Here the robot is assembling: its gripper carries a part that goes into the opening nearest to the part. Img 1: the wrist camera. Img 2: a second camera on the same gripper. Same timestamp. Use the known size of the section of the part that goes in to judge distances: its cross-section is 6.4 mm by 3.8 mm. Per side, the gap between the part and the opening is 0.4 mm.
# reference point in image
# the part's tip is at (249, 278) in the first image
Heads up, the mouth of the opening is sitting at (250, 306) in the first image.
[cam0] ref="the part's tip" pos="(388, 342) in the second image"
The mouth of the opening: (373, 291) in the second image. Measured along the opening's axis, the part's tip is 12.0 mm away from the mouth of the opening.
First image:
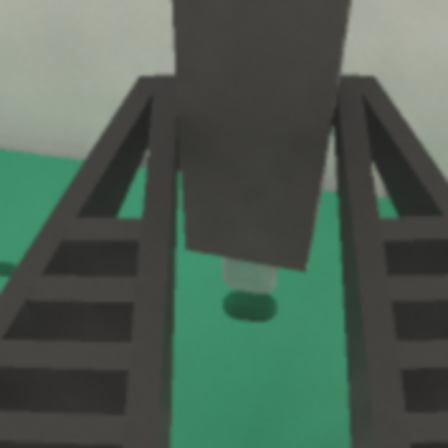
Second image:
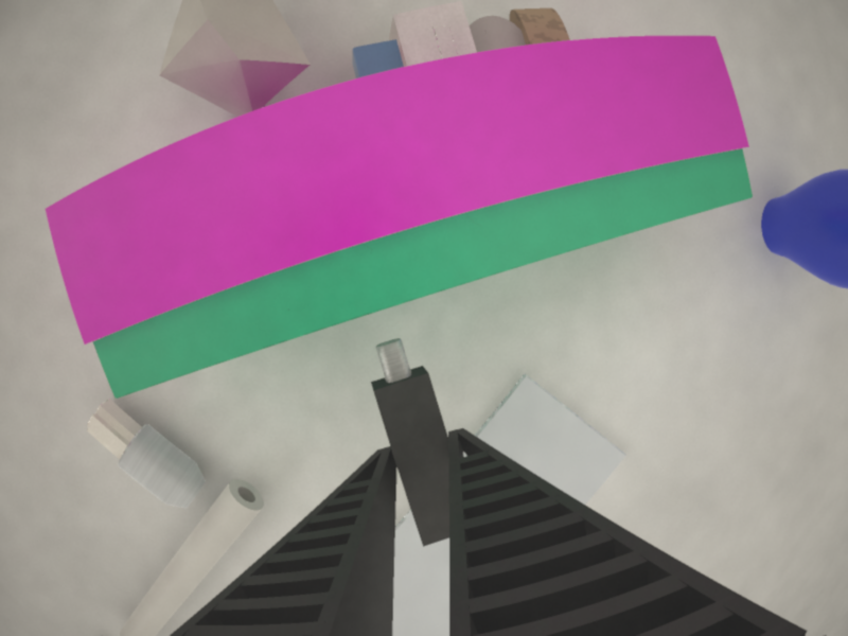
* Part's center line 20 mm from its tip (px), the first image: (255, 174)
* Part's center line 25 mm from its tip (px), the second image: (416, 435)
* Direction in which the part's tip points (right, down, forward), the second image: [-0.26, -0.94, -0.20]
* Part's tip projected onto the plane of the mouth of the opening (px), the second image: (372, 294)
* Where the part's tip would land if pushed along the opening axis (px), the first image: (248, 330)
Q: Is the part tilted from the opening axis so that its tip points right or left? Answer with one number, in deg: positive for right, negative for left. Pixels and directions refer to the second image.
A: 1
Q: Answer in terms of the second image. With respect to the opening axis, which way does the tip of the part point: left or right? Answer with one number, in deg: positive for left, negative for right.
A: -1
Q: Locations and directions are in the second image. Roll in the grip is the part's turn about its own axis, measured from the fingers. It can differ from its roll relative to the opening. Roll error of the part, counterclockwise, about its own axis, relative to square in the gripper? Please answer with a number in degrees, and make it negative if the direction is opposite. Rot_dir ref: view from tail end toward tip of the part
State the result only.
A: -12
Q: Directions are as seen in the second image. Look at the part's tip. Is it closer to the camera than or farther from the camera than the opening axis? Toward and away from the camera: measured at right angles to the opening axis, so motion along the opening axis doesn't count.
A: Closer
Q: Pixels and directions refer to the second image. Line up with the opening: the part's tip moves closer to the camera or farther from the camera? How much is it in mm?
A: 3.7 mm farther
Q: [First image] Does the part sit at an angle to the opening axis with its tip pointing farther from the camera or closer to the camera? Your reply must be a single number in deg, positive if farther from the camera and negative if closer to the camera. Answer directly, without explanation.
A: 1
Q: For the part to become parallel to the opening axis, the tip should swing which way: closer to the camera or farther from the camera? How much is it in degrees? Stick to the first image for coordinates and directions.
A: 1° closer
